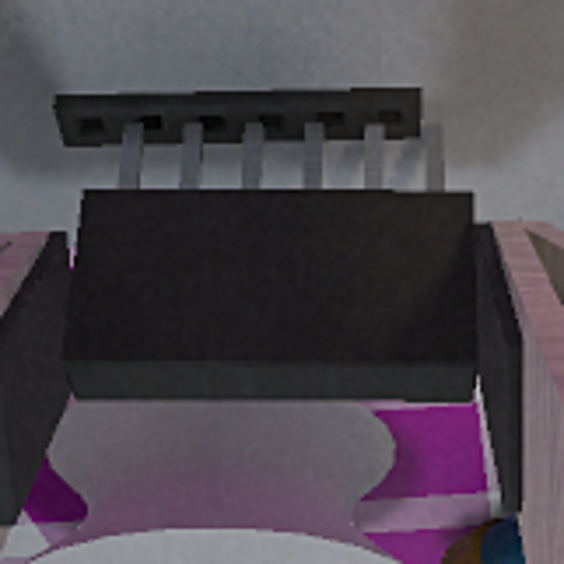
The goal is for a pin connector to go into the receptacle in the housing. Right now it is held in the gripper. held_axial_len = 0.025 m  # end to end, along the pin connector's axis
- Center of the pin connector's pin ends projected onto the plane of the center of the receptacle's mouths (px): [284, 122]
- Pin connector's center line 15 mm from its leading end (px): [277, 278]

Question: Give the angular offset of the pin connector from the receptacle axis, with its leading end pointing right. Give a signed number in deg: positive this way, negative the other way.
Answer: 2

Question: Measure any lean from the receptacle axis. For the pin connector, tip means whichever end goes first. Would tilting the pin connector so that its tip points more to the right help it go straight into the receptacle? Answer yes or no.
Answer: no

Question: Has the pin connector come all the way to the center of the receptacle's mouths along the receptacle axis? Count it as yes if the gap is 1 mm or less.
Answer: Yes
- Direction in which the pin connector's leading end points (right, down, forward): [0.00, -0.86, 0.51]
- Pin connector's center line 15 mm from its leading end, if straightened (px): [283, 278]
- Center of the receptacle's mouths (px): [240, 123]
